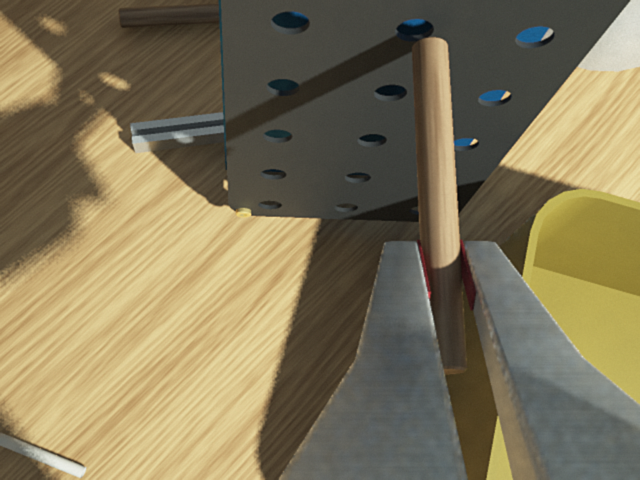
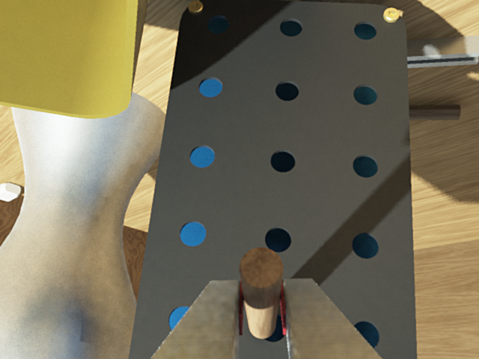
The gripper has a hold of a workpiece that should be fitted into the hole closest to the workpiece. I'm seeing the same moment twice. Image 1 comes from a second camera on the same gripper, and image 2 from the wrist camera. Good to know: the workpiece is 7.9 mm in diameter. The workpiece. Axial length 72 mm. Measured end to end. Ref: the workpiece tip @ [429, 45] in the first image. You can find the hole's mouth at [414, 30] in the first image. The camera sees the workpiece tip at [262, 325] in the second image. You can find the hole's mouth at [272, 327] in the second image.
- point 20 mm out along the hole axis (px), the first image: [418, 110]
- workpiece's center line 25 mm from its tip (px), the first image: [434, 148]
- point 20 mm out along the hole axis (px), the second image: [273, 317]
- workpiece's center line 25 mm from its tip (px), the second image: [261, 311]
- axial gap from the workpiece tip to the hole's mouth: 4 mm
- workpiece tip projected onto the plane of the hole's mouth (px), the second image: [262, 326]
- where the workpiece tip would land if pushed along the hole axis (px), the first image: [428, 31]
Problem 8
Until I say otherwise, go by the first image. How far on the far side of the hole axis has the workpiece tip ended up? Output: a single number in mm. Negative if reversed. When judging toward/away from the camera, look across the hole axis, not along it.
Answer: 1
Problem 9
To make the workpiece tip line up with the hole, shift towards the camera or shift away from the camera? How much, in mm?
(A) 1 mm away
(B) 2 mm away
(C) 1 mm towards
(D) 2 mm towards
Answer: C
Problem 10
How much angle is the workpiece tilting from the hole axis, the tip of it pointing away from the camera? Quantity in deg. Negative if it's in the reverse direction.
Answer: 0
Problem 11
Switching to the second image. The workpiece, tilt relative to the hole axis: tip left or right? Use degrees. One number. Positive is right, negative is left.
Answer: 0
